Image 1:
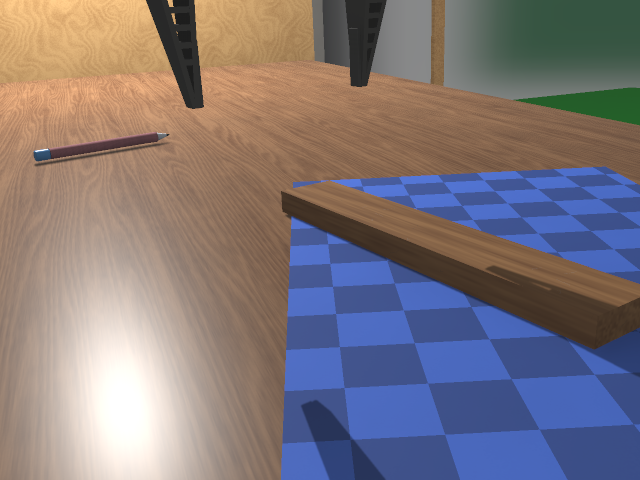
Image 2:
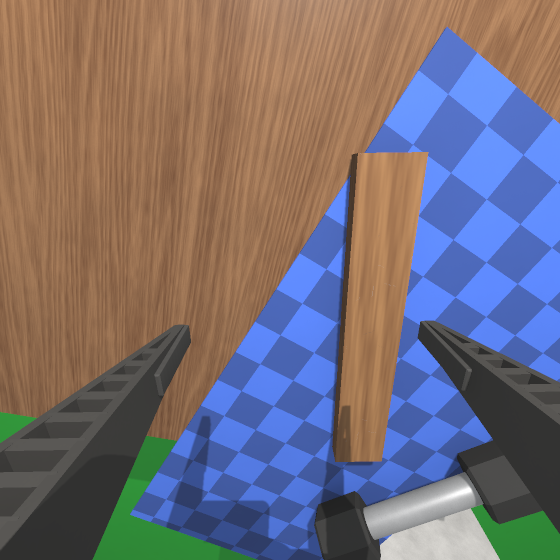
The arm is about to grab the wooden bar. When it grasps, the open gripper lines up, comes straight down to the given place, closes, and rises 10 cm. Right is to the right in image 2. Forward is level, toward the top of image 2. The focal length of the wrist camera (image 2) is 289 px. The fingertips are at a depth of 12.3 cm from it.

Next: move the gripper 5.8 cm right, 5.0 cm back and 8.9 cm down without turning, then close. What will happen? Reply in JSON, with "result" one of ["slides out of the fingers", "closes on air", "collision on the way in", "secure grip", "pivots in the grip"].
{"result": "secure grip"}

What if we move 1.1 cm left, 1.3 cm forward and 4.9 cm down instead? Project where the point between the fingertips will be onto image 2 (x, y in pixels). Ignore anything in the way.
(278, 266)

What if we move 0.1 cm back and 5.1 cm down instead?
(297, 289)
